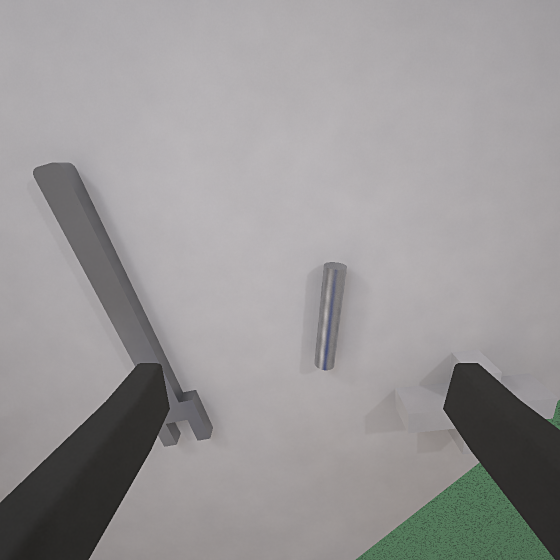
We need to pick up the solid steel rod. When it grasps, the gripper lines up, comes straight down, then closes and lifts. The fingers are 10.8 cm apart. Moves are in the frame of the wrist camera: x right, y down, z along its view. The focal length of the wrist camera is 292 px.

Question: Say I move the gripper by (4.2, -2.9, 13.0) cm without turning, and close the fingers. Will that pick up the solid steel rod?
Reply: No
